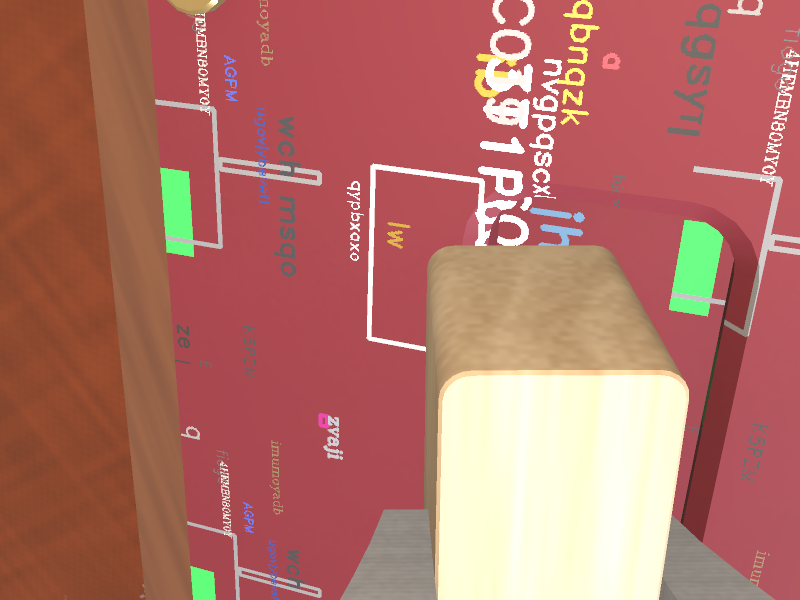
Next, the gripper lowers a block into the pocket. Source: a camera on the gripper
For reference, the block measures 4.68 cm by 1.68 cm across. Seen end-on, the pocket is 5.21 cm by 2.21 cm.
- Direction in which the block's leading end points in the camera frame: [-0.01, -0.42, 0.91]
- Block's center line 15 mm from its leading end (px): [530, 571]
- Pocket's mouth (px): [576, 462]
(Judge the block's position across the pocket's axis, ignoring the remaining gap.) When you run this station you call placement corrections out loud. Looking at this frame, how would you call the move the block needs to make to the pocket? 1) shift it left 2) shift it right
2
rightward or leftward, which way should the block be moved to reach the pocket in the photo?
rightward
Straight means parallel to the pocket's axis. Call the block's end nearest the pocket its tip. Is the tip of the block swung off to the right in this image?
No.
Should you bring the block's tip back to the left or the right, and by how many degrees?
The right, 19°
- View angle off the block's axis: 36°
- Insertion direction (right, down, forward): [0.32, -0.40, 0.86]
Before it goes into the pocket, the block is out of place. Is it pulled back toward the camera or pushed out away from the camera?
Pushed out
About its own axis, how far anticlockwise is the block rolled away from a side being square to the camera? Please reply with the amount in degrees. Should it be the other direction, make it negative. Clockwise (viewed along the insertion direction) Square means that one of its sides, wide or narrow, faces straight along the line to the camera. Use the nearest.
-12
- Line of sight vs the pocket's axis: 34°
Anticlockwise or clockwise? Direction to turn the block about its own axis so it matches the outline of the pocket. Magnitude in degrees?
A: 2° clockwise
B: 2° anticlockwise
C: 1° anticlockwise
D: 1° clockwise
A
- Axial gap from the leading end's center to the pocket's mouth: 0.0029 m
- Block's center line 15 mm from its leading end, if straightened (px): [471, 565]
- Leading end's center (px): [509, 467]
